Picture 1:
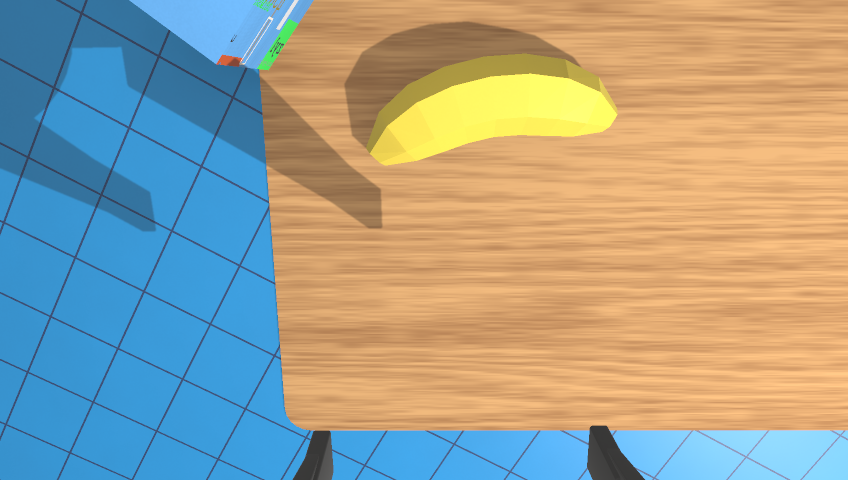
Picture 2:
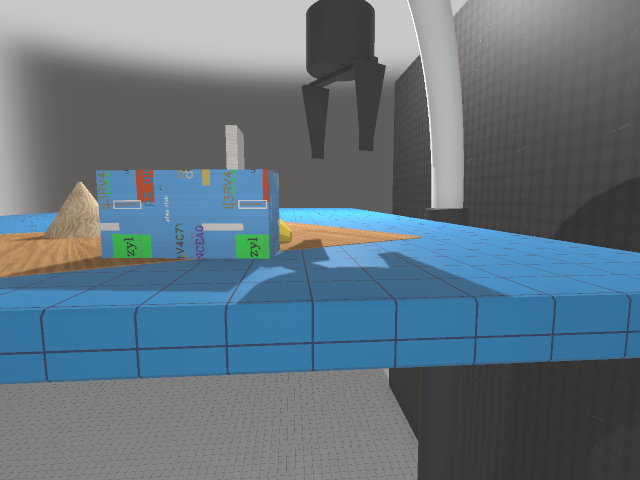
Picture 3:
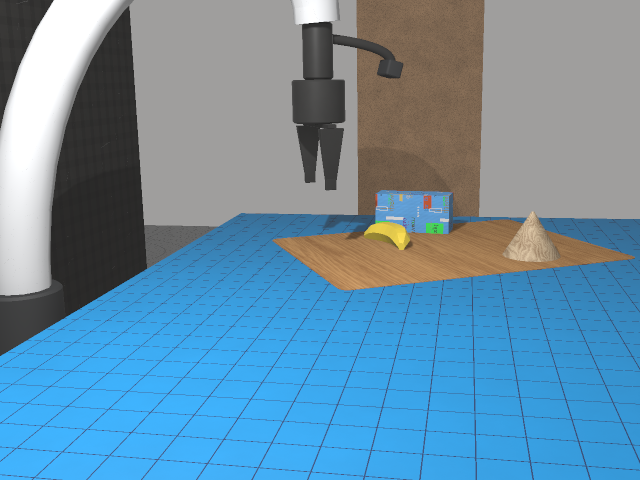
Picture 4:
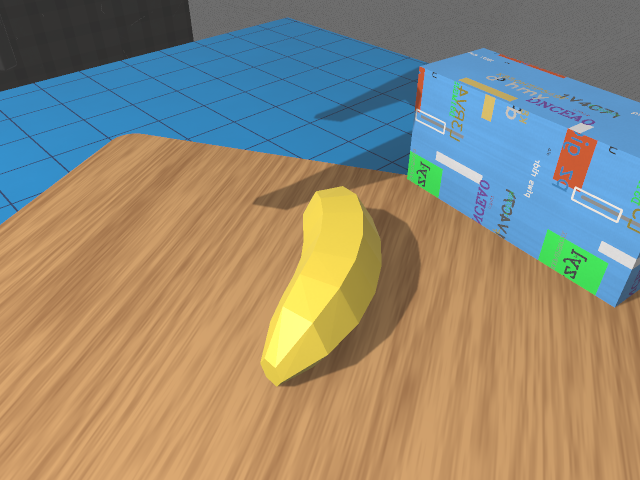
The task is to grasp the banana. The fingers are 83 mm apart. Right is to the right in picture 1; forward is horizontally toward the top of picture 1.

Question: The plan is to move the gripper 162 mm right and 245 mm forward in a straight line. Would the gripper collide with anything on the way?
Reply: No
